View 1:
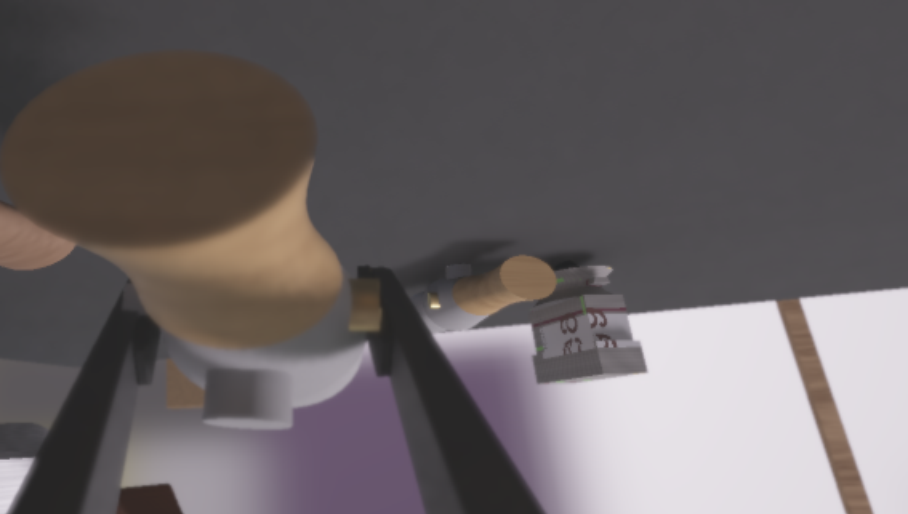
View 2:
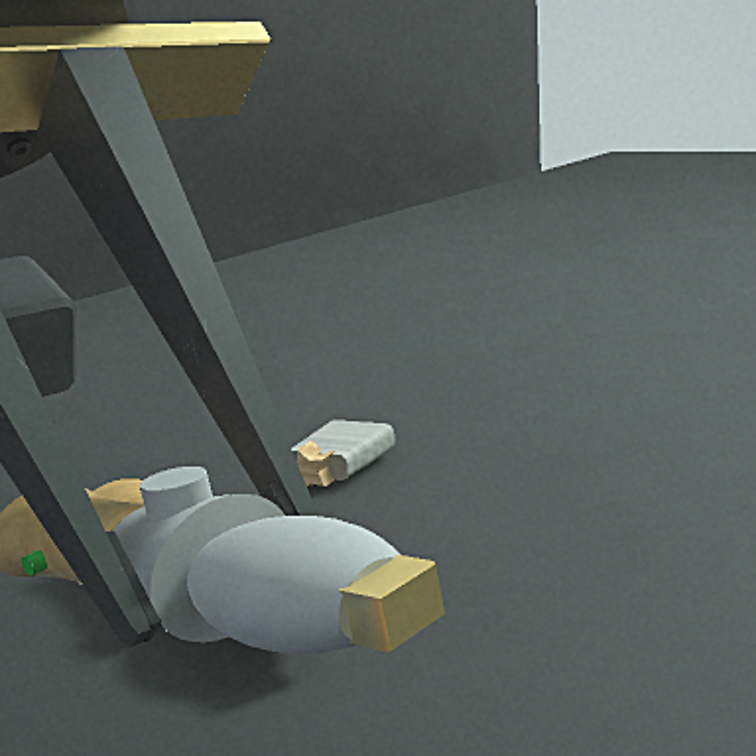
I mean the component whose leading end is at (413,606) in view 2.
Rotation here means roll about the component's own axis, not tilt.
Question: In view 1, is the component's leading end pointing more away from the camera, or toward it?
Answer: away
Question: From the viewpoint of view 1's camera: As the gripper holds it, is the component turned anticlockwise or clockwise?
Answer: clockwise
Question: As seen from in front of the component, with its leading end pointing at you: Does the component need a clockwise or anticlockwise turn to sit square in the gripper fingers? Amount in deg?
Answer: clockwise, 5°
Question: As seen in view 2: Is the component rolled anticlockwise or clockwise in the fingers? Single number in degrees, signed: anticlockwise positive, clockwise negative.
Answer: 5
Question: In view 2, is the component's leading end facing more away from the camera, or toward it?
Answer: toward
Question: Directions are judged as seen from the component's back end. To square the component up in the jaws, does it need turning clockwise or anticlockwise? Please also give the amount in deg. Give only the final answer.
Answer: anticlockwise, 5°
